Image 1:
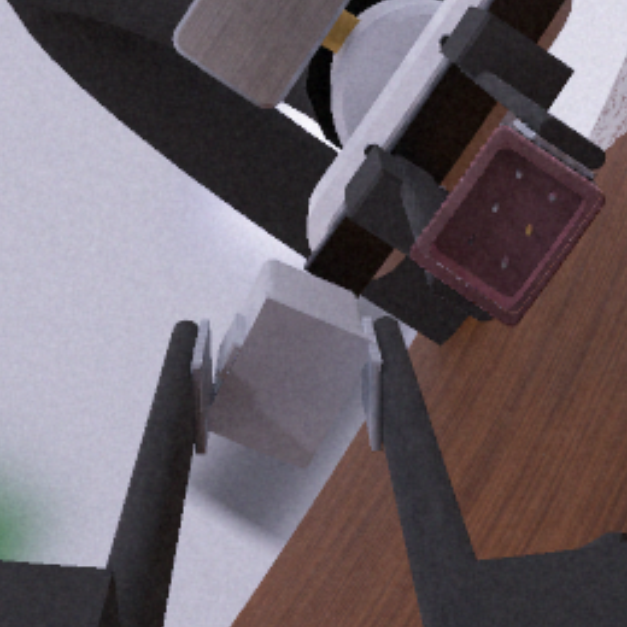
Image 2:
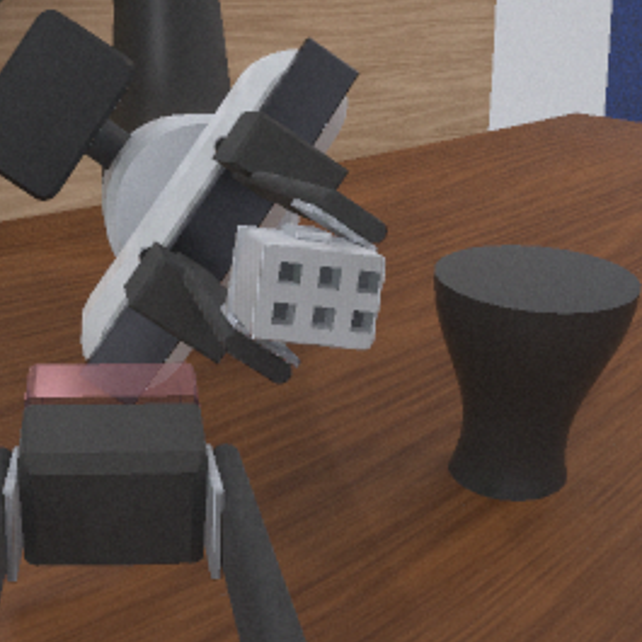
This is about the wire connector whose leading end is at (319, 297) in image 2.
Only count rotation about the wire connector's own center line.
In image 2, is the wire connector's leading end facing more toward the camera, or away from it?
Toward
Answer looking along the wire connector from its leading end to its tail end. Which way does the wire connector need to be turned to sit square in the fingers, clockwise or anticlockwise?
Clockwise
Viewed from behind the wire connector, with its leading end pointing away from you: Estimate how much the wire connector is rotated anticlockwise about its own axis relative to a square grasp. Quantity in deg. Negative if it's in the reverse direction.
-26
